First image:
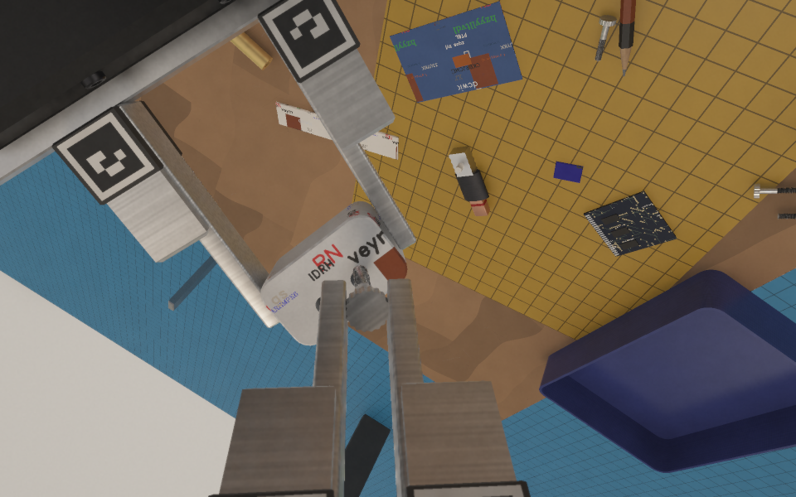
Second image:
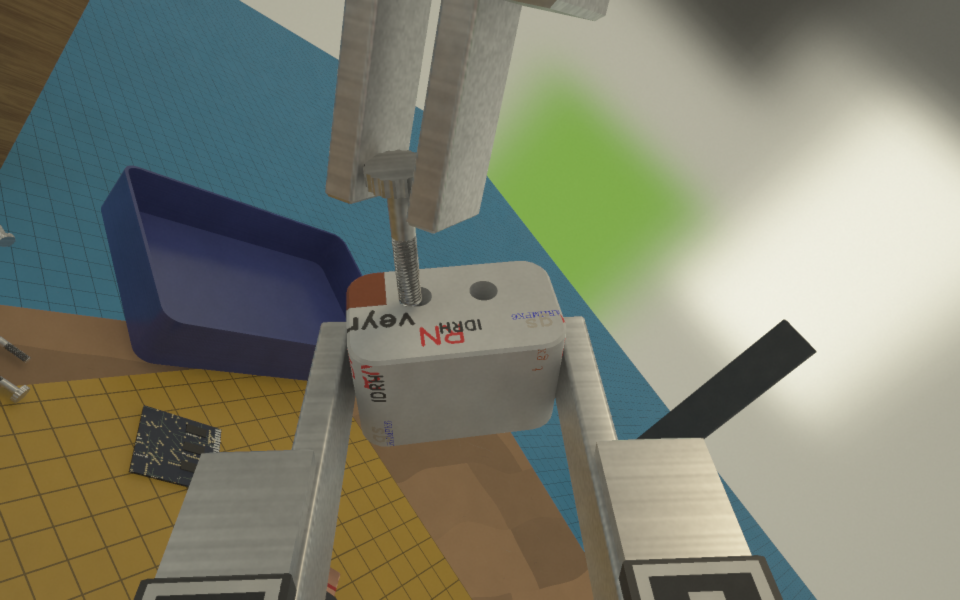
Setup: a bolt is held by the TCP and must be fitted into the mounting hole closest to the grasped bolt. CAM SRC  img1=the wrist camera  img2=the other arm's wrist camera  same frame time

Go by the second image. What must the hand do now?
Tilt the bolt's rear end 5° closer to the camera, pivoting on its tip. Move the bolt 1.2 mm right and 1.8 mm farther from the camera. Then push it straight in.
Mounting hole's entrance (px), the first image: (360, 278)
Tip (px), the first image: (360, 272)
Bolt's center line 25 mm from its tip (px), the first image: (367, 310)
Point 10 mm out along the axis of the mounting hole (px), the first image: (359, 291)
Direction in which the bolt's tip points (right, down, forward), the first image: [-0.13, -0.29, 0.95]
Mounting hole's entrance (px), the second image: (417, 296)
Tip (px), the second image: (410, 300)
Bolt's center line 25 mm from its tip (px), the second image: (396, 168)
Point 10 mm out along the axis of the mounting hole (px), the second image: (415, 252)
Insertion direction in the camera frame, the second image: [-0.03, 0.72, 0.69]
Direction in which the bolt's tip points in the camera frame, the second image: [0.01, 0.77, 0.64]
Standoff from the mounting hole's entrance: 0.9 mm
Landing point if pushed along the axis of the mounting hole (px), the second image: (410, 304)
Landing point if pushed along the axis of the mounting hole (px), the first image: (360, 270)
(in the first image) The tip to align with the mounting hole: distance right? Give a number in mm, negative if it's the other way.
0.1
